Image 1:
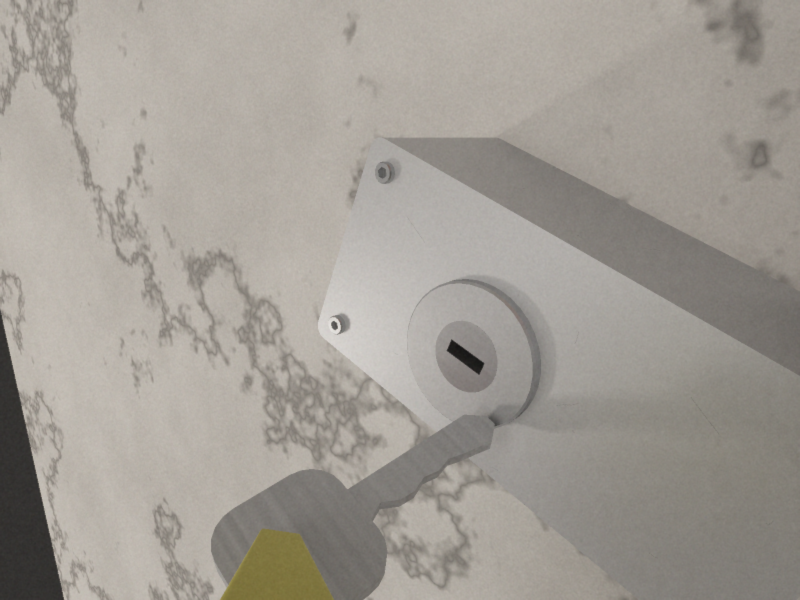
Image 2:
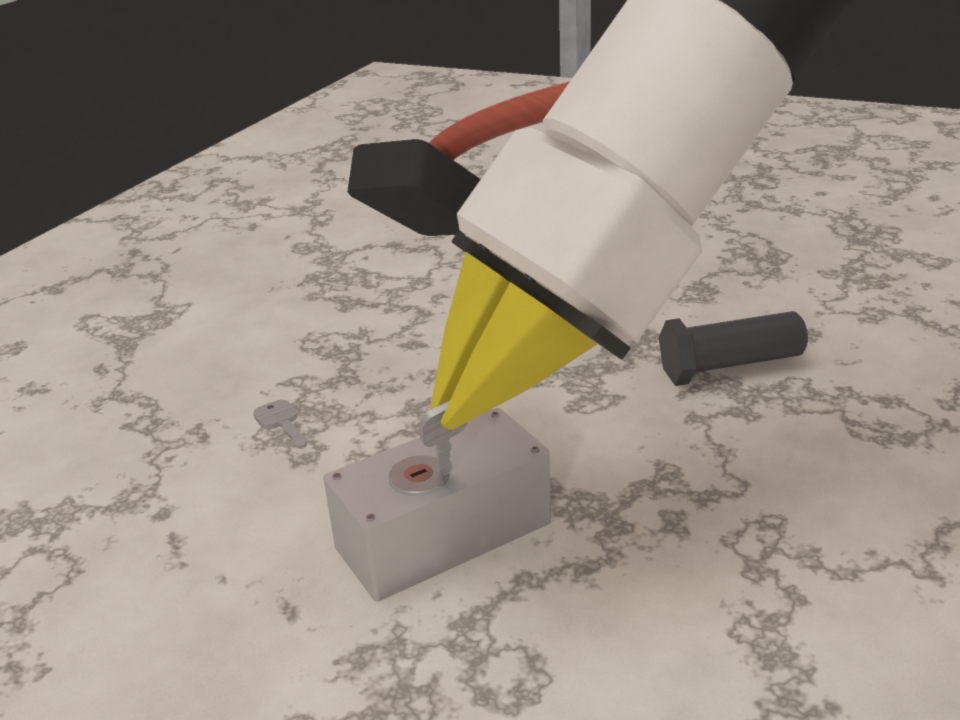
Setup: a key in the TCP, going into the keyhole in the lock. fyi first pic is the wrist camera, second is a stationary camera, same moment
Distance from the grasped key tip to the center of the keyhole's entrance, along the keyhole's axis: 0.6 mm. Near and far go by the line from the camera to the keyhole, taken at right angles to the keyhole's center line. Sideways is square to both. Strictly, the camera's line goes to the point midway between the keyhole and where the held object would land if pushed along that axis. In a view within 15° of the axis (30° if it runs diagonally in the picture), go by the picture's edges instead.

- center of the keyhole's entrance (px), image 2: (418, 473)
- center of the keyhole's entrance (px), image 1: (465, 356)
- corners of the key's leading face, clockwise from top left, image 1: (486, 415), (494, 424), (492, 431), (484, 423)
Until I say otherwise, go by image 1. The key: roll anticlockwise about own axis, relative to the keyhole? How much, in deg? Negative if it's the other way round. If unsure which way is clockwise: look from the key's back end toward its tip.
0
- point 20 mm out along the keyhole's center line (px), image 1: (393, 389)
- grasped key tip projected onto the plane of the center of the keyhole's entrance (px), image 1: (491, 422)
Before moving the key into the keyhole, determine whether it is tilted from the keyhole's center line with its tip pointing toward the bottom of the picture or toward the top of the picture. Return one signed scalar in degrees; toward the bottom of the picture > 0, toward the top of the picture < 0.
-3
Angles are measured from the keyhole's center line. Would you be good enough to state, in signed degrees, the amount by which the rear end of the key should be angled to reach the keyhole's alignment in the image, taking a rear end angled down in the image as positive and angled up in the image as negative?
-3°
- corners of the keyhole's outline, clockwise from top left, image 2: (409, 474), (424, 468), (427, 471), (412, 477)
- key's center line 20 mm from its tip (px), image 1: (400, 483)
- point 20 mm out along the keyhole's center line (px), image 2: (414, 436)
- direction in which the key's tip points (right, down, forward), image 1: [0.78, -0.38, 0.50]
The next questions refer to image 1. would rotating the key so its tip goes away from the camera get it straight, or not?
yes
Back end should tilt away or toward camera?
toward
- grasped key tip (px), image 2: (445, 473)
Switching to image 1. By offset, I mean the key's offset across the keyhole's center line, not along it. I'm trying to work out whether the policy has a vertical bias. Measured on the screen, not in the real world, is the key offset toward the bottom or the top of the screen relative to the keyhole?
Bottom
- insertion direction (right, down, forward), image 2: [0.06, 0.85, 0.52]
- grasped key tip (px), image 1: (489, 423)
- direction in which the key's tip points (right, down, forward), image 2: [0.00, 0.63, 0.78]
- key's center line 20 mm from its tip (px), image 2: (444, 448)
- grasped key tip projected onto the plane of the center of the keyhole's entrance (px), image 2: (445, 474)
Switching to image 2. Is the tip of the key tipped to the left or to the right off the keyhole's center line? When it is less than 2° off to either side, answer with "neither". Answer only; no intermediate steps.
neither
